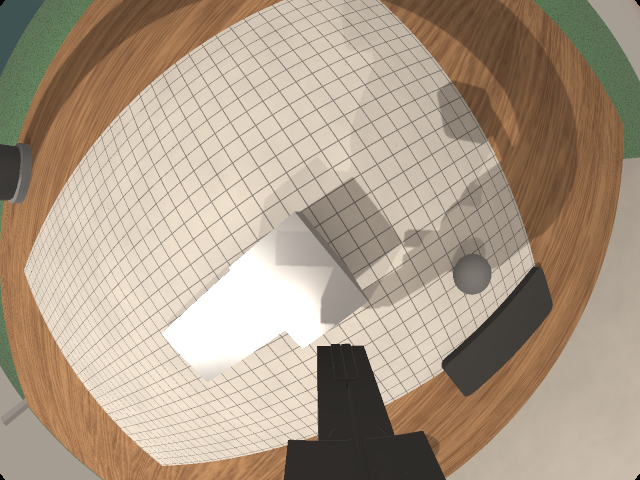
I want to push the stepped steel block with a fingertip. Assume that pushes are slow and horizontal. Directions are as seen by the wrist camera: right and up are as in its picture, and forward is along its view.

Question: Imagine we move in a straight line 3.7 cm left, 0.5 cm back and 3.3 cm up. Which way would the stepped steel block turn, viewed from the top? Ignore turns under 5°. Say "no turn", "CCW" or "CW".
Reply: CCW

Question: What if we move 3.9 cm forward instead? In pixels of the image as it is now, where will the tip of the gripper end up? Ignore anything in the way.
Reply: (336, 330)

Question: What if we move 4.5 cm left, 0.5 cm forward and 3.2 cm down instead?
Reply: (272, 388)

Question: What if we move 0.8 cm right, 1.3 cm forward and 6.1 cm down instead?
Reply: (347, 412)

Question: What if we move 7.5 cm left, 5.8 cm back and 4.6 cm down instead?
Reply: (201, 457)
